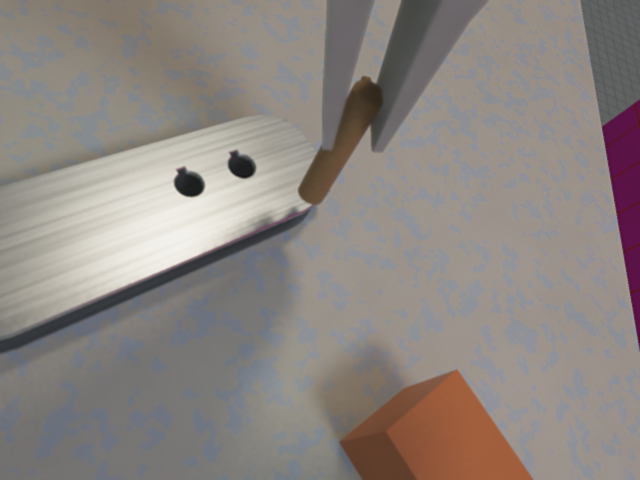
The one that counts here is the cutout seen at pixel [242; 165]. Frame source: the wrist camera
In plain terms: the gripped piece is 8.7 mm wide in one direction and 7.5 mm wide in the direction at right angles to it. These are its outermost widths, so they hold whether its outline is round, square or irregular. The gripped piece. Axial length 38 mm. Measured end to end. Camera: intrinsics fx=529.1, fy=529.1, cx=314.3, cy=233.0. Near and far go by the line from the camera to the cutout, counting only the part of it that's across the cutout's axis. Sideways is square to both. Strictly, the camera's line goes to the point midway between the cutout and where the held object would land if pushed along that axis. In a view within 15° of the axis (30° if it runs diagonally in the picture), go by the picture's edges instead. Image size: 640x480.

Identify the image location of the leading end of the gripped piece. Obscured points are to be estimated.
[310, 194]
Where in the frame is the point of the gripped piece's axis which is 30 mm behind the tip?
[354, 118]
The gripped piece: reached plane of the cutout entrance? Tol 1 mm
No
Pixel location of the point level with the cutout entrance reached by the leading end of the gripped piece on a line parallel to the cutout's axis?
[297, 211]
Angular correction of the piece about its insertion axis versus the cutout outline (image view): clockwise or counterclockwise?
counterclockwise
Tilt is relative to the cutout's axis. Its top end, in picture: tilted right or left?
left
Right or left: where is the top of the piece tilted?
left
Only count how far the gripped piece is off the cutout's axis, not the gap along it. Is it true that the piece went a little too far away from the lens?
No
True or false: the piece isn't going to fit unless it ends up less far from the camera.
False
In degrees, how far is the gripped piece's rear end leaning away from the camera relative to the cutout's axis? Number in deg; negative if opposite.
5
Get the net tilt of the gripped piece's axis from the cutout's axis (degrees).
6°
